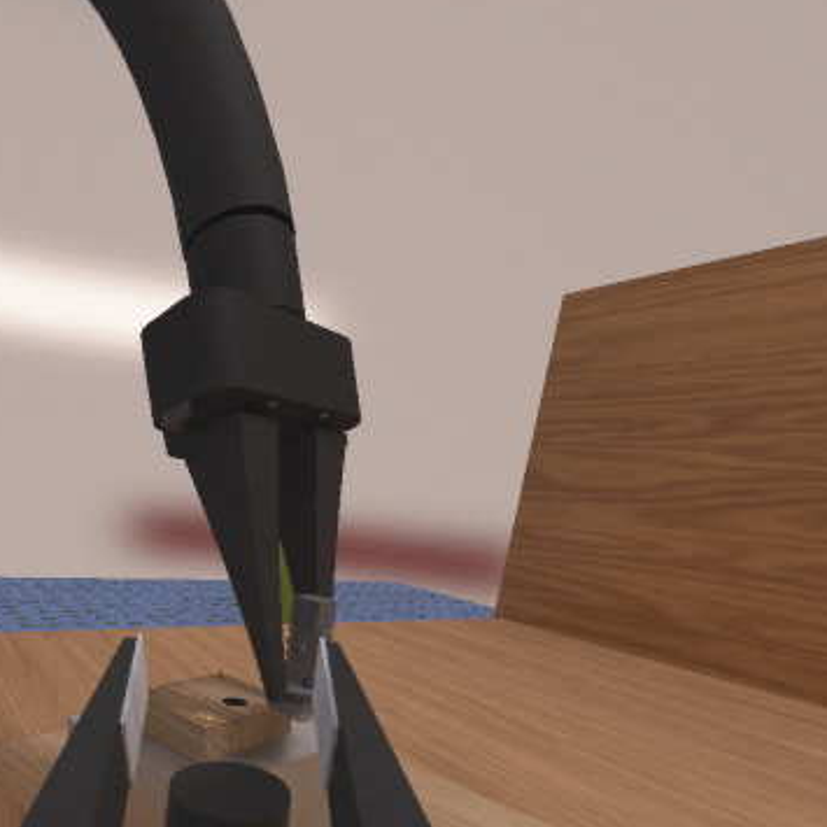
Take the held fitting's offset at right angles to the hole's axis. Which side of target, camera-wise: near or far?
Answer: Near.

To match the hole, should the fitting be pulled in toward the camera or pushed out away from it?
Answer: Pushed out

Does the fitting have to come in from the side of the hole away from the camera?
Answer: No

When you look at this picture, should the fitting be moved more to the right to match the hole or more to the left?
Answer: left
